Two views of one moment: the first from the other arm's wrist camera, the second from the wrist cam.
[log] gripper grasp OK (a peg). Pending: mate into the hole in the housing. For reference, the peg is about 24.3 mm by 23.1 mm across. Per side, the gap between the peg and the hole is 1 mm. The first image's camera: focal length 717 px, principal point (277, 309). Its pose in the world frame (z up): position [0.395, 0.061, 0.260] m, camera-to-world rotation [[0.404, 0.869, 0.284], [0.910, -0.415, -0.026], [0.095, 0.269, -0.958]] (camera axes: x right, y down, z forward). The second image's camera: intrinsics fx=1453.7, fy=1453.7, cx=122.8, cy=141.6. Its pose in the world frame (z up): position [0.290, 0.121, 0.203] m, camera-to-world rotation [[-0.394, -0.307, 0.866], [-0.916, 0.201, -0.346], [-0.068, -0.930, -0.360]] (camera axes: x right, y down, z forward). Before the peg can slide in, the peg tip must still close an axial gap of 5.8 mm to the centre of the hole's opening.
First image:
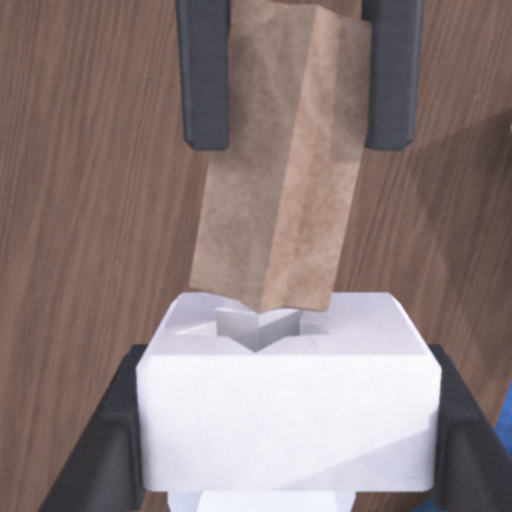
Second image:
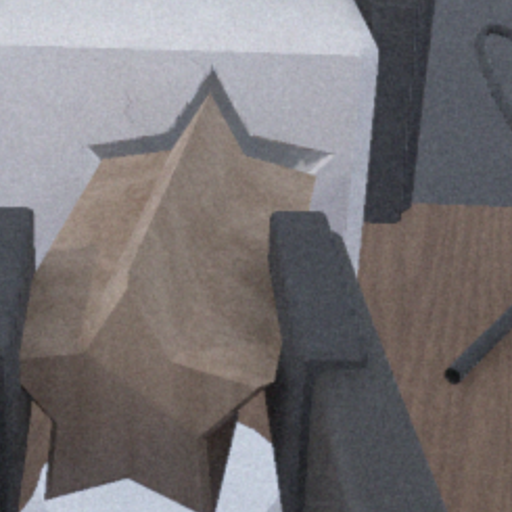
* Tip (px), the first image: (258, 296)
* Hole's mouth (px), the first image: (257, 325)
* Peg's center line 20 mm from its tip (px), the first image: (279, 184)
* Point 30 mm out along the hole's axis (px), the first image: (256, 156)
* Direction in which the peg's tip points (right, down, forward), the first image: [-0.19, 0.94, 0.27]
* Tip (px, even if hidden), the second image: (207, 197)
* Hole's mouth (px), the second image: (206, 188)
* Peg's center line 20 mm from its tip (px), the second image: (179, 272)
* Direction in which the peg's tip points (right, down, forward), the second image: [0.20, -0.34, 0.92]
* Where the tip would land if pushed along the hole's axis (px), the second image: (205, 177)
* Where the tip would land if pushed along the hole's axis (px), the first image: (258, 327)
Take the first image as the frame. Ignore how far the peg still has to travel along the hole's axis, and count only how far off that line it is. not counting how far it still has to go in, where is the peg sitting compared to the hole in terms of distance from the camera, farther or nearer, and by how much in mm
nearer, 1 mm
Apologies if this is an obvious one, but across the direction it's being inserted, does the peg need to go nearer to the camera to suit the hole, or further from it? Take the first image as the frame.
further
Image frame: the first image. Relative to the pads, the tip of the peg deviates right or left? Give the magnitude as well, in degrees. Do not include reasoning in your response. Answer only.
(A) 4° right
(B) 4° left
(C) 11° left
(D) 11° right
C
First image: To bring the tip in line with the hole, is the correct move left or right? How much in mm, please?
0 mm
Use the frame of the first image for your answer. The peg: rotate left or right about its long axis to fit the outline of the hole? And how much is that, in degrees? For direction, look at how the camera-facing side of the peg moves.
Left, 1°
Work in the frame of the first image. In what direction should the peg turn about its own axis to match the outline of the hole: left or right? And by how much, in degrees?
Left, 1°
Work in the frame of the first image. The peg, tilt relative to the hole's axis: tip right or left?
Left
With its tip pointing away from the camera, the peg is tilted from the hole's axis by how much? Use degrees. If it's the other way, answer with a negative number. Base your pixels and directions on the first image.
1
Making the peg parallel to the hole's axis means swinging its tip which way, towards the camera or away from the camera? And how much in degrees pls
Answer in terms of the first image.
Towards, 1°
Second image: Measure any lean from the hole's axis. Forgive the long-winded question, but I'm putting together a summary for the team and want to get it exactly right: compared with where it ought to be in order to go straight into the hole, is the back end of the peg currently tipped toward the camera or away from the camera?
Toward
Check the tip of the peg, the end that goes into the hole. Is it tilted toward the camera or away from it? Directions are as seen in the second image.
Away from it
